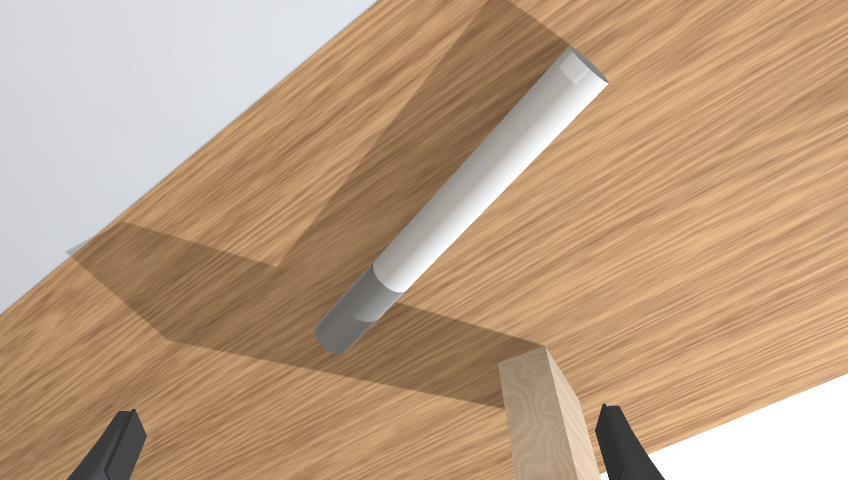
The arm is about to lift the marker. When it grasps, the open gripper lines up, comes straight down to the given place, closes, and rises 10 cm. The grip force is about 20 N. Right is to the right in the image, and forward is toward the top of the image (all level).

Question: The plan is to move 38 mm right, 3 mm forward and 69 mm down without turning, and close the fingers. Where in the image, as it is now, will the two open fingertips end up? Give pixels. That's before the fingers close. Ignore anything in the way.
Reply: (331, 239) and (661, 237)

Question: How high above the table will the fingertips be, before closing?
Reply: 21 mm

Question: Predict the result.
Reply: The fingers miss it, and close on air.

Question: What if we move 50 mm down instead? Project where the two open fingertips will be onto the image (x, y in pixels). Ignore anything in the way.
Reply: (200, 284) and (557, 281)

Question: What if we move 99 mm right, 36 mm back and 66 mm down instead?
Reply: (507, 326) and (804, 324)

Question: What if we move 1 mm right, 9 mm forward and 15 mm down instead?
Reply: (157, 350) and (593, 346)
